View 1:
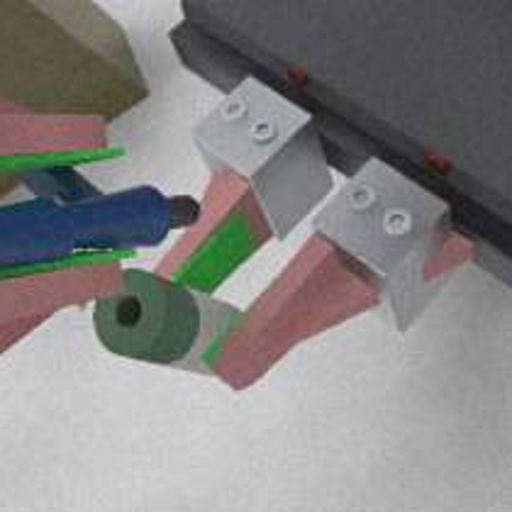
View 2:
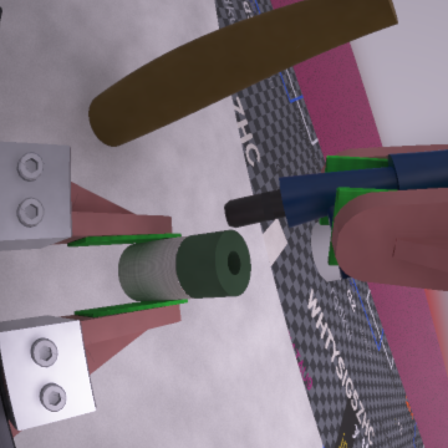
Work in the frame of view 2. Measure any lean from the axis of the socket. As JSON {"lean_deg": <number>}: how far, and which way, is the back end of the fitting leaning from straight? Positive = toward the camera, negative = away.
{"lean_deg": -21}
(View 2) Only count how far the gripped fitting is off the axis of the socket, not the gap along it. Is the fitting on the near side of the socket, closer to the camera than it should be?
Yes
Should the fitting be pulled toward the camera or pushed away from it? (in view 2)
pushed
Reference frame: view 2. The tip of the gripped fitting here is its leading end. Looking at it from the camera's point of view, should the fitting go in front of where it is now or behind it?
behind
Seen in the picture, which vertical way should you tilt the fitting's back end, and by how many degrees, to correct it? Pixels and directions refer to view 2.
Down, 5°
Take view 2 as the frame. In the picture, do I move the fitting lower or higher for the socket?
Move it lower in the picture.
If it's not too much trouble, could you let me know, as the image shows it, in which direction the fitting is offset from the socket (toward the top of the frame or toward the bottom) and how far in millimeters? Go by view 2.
Toward the top of the frame, 9 mm
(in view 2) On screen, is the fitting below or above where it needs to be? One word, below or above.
above
